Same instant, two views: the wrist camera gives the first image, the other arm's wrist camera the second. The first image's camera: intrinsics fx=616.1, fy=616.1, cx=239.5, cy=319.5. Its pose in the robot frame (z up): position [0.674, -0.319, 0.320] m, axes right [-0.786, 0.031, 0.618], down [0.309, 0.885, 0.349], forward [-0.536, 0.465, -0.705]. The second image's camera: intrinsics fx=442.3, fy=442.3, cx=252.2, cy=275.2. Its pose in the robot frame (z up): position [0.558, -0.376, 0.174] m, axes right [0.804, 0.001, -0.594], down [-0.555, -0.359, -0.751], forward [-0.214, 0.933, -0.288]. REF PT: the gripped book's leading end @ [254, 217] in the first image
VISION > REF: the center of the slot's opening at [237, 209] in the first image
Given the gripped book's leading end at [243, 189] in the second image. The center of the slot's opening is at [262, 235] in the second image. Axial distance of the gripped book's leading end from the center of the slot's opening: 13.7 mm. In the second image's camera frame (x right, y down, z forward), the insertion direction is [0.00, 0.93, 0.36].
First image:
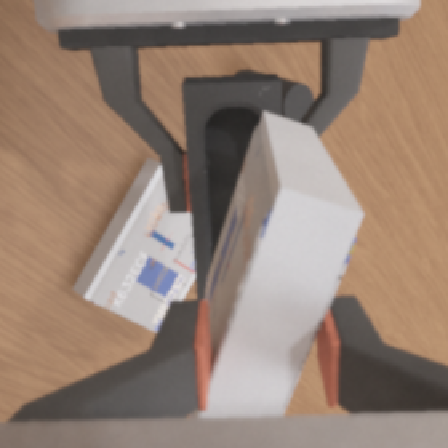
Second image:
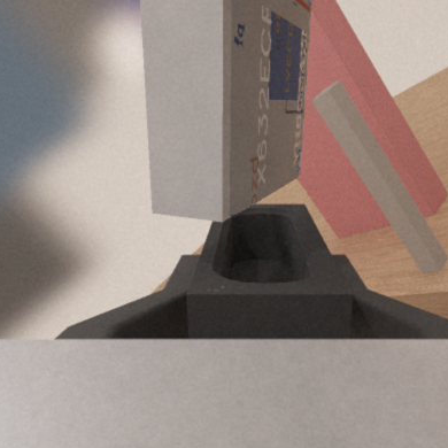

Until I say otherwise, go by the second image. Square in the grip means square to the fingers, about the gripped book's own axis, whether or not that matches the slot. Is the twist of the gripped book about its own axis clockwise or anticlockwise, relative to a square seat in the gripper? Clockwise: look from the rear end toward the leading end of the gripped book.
Clockwise

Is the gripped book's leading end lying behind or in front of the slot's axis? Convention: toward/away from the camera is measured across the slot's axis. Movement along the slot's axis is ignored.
In front

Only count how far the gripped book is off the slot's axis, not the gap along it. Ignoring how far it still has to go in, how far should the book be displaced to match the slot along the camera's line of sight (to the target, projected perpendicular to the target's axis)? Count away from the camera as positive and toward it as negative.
+1.2 mm

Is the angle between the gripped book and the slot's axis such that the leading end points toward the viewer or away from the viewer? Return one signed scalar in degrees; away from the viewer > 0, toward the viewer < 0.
0.9

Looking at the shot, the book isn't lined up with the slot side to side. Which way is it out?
Left

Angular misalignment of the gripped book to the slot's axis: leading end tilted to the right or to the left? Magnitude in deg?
Left, 1.7°

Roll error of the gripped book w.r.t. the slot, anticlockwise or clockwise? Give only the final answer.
Clockwise
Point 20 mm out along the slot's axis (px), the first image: [238, 227]
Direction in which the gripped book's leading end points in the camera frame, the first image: [0.00, -0.45, 0.89]
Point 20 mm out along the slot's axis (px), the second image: [263, 166]
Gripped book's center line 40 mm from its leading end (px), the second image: [246, 30]
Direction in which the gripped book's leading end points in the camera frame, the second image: [-0.03, 0.93, 0.37]
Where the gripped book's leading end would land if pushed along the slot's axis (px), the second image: [243, 236]
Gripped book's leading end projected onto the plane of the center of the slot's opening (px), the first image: [252, 205]

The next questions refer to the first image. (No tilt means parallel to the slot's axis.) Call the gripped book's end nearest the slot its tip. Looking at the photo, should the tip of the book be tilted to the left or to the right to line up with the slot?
To the left.

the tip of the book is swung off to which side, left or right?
right
